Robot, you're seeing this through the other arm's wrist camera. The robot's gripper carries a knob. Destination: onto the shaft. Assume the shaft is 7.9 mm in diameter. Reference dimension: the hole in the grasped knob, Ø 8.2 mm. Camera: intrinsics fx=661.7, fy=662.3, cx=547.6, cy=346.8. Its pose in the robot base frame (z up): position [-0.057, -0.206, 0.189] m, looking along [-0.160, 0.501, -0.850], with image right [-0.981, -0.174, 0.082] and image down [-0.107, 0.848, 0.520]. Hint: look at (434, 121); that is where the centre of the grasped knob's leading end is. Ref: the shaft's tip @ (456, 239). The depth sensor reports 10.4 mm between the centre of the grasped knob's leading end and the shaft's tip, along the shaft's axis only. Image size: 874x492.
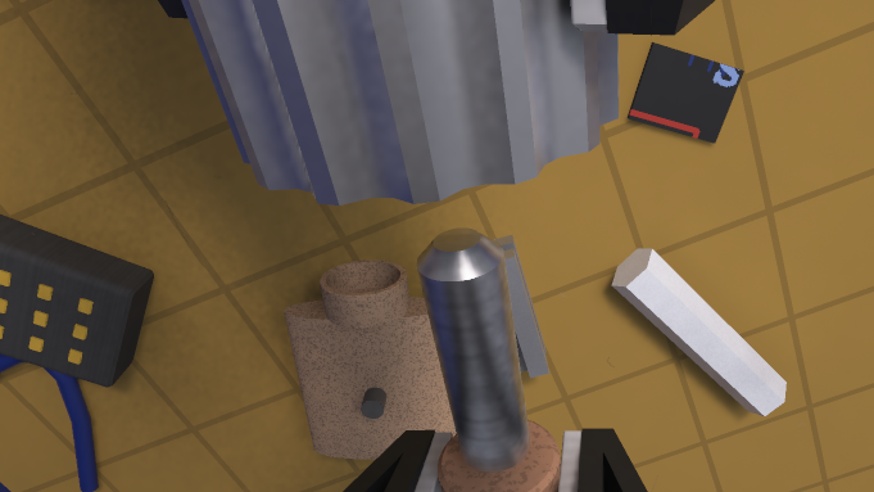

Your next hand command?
It's lined up and straight, so push it straight on.
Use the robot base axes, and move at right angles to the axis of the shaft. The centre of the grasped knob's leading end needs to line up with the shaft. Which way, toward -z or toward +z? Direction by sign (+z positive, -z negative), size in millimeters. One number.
0.0
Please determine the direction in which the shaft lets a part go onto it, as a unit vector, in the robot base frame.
[-0.26, 0.96, -0.12]
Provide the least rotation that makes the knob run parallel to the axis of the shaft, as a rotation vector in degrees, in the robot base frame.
[0, 0, 0]
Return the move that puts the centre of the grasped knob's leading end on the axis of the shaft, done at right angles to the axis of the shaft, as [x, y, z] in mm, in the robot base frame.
[0.0, 0.0, 0.0]
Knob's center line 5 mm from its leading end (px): (421, 53)
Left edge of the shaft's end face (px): (433, 243)
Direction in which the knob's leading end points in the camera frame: [0.08, 0.78, 0.62]
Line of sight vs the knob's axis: 71.5°
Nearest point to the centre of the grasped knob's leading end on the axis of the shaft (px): (434, 121)
